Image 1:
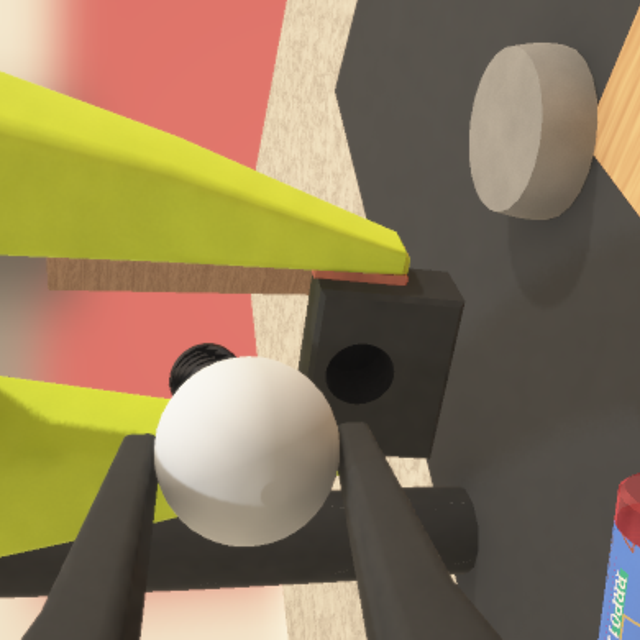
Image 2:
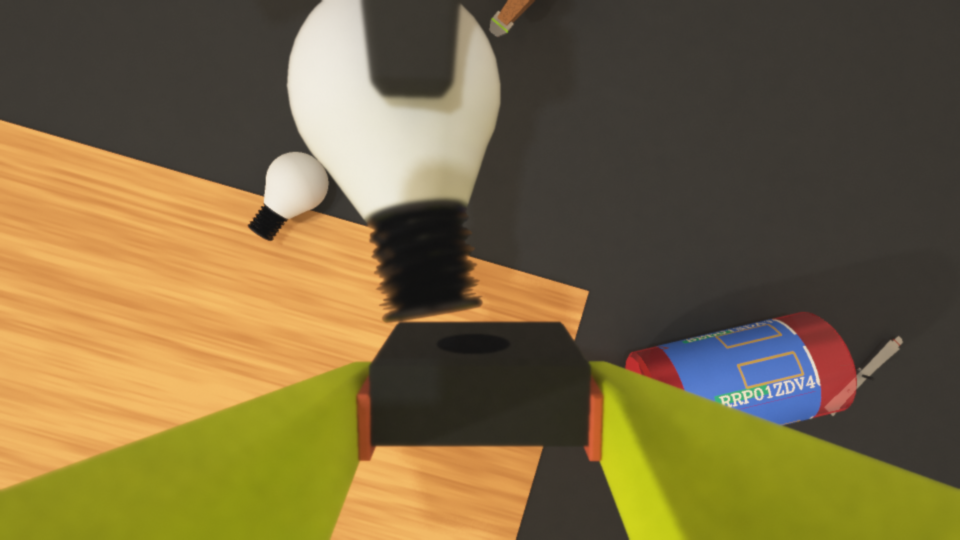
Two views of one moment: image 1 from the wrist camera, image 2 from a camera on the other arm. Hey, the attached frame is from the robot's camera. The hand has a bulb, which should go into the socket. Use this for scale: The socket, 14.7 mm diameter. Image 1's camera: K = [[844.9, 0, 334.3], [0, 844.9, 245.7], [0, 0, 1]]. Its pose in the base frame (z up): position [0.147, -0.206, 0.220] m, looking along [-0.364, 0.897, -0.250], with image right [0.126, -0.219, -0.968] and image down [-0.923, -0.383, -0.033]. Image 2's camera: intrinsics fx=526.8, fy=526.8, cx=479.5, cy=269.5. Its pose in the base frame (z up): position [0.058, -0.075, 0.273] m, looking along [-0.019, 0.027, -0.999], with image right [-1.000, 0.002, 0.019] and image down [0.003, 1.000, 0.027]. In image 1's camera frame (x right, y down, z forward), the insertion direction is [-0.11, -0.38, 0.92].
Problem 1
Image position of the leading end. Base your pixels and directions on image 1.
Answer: [204, 376]
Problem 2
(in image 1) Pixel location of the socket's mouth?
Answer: [360, 374]
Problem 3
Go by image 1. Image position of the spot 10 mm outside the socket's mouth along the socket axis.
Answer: [367, 400]
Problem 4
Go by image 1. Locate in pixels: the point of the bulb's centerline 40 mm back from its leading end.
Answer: [264, 476]
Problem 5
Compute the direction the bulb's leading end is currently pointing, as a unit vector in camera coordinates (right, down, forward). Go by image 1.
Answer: [-0.36, -0.23, 0.91]
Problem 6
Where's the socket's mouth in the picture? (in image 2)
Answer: [473, 343]
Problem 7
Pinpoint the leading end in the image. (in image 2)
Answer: [433, 314]
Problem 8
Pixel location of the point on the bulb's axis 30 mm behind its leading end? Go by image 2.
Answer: [398, 100]
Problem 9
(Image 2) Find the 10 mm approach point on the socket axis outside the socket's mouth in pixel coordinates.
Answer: [473, 293]
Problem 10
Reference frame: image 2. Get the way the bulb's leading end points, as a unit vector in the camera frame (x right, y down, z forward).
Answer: [0.17, 0.98, -0.10]
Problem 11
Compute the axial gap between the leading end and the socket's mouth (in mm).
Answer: 13.1 mm
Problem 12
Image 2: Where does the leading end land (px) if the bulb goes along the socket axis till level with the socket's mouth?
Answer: [434, 408]
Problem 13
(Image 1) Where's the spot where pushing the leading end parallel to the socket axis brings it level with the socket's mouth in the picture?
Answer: [206, 342]
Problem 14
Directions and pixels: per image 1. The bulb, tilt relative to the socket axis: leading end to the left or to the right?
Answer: left
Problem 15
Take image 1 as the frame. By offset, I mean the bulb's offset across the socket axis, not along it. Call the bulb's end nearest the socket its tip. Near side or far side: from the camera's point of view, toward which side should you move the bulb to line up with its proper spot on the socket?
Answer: Far side
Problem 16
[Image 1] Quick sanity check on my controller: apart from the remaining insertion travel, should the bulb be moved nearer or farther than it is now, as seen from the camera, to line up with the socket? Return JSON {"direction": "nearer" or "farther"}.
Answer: {"direction": "farther"}
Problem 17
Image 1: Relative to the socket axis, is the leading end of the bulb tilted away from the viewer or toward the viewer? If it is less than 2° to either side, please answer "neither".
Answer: away
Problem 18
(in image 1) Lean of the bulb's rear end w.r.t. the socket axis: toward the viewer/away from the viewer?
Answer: toward
